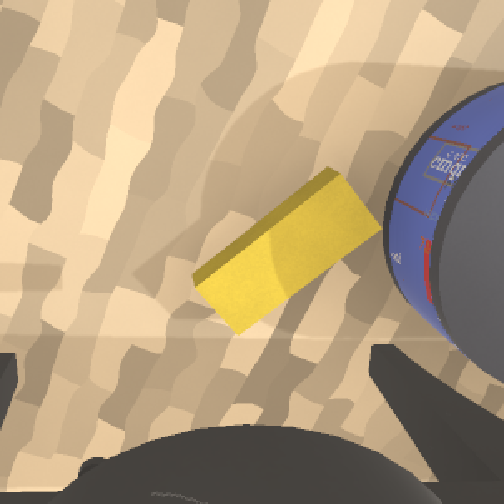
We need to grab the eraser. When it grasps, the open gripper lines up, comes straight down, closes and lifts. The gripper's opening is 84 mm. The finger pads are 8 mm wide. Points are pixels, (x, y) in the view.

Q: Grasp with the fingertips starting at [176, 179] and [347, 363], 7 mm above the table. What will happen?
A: It's held firmly, and lifts cleanly.
